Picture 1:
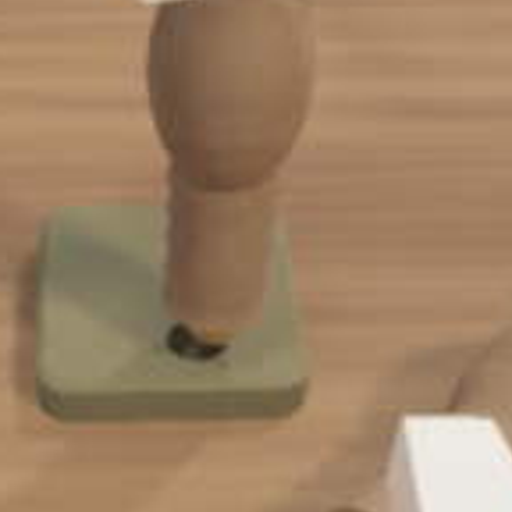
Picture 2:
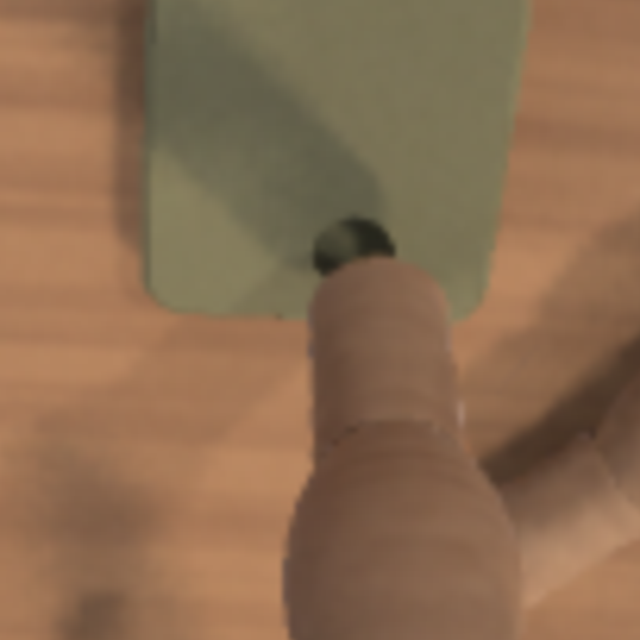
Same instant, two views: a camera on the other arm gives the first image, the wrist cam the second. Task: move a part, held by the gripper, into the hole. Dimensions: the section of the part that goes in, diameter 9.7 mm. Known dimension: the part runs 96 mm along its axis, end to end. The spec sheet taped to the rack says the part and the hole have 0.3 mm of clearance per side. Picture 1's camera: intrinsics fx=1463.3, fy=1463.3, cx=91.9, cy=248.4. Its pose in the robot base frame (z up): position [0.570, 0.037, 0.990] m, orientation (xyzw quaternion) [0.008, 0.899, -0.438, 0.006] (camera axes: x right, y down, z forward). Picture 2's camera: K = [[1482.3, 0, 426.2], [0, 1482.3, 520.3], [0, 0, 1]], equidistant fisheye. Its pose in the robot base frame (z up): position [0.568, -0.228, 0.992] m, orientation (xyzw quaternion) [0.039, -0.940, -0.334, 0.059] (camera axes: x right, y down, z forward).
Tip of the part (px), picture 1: [214, 325]
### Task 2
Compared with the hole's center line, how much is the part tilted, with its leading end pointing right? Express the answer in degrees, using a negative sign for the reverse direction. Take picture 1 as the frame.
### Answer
-1
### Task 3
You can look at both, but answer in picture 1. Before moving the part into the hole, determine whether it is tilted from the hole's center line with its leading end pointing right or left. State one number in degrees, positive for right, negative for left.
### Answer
-1
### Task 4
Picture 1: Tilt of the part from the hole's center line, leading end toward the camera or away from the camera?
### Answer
Away
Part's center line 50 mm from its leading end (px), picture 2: [402, 583]
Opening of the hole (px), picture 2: [353, 253]
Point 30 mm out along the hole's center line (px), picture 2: [365, 391]
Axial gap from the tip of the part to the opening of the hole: 4 mm
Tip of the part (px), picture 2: [374, 283]
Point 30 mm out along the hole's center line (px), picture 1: [202, 189]
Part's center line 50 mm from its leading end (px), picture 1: [230, 69]
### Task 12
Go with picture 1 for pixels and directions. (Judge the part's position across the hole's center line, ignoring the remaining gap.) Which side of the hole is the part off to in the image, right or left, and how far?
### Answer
Right, 3 mm
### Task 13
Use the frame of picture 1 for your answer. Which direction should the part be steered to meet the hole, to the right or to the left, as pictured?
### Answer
It should be steered to the left.
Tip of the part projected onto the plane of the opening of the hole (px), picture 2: [372, 265]
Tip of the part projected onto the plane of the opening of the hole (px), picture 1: [213, 345]
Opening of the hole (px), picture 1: [197, 339]
